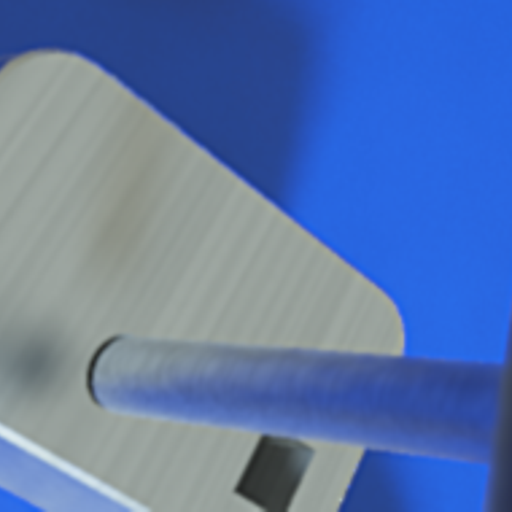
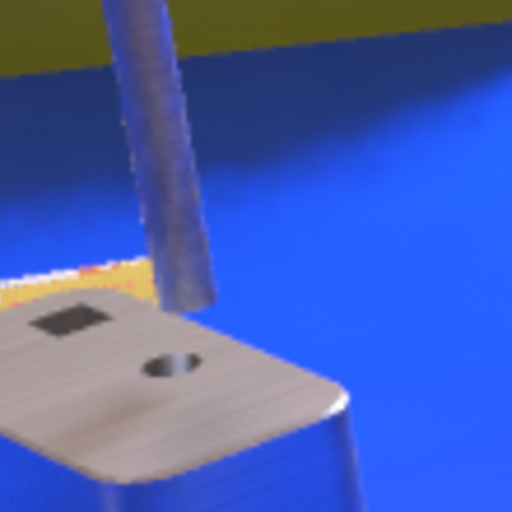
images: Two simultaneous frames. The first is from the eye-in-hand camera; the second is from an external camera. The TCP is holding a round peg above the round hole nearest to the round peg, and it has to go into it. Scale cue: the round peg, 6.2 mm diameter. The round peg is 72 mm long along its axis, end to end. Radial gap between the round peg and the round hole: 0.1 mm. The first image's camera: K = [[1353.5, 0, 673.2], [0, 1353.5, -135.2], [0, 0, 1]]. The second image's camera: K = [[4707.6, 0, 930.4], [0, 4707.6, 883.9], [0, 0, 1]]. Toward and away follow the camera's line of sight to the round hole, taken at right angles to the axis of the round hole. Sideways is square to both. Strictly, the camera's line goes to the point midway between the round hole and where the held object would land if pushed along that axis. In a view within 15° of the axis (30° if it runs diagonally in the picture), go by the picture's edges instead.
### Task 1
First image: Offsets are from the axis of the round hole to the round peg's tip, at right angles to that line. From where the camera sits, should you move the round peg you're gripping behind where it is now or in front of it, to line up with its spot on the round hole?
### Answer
Behind
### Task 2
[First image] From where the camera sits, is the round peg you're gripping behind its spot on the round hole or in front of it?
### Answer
In front
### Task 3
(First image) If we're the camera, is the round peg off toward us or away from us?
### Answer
toward us
